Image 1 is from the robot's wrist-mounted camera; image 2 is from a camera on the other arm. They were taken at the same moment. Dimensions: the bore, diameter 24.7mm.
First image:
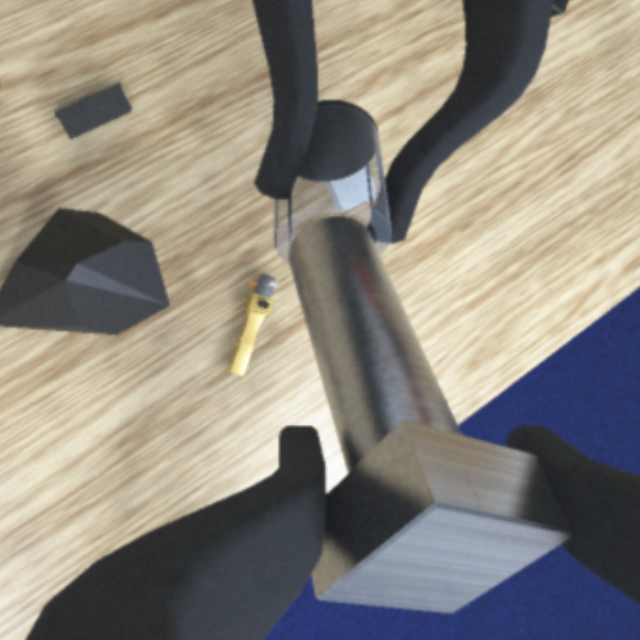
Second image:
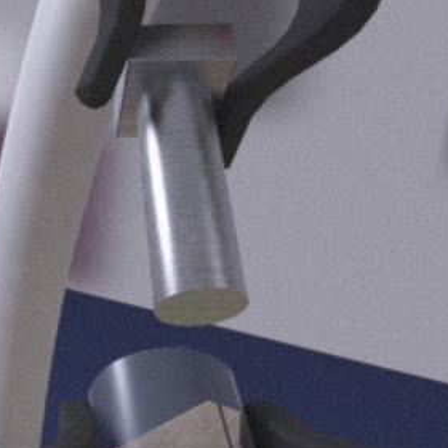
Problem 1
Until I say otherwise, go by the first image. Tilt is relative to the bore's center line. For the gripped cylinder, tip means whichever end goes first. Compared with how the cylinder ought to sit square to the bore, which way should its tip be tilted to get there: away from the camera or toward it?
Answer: Toward it
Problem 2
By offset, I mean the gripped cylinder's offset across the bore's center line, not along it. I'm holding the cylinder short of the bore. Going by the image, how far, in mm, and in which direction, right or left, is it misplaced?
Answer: 0.7 mm, left
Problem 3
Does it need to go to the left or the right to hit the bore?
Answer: right
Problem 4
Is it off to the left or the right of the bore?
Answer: left
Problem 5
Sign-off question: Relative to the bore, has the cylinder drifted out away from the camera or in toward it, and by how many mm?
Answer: In toward the camera, 15.4 mm
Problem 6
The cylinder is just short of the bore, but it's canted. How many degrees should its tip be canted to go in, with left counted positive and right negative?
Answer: -10°
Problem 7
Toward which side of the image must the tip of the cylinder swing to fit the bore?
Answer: Right
